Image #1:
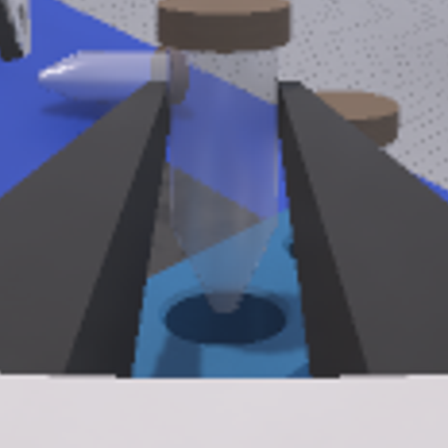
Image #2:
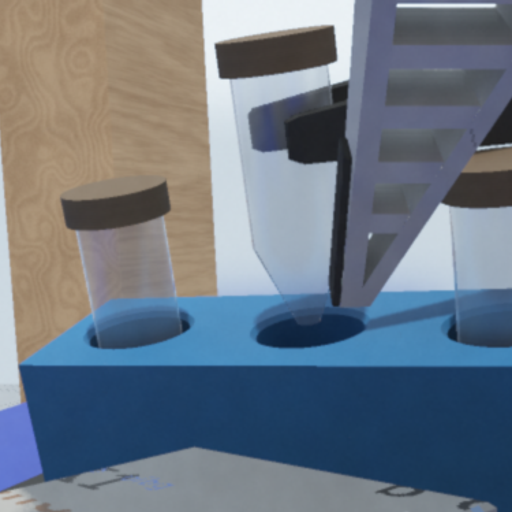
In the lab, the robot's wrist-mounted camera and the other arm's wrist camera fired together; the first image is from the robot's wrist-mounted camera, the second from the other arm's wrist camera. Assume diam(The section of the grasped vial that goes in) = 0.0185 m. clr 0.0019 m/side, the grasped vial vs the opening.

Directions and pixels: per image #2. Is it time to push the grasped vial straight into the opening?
Yes. It's lined up and straight, so push it straight in.
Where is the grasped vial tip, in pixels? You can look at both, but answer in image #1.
[224, 306]
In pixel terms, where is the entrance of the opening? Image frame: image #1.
[225, 312]
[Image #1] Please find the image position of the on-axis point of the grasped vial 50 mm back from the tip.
[223, 34]
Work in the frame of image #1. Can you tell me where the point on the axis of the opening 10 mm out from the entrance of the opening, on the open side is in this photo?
[224, 263]
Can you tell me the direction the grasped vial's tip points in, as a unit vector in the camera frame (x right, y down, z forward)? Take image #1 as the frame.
[0.00, 0.96, 0.27]
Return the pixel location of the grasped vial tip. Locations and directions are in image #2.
[308, 321]
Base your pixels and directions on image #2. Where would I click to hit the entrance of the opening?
[309, 326]
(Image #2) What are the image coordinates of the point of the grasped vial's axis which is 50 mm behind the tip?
[277, 64]
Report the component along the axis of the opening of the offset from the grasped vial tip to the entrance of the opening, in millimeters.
1.2 mm
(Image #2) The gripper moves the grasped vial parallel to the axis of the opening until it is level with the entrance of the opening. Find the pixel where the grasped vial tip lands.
[309, 327]
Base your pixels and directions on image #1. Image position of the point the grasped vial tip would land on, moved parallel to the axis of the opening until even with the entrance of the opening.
[224, 312]
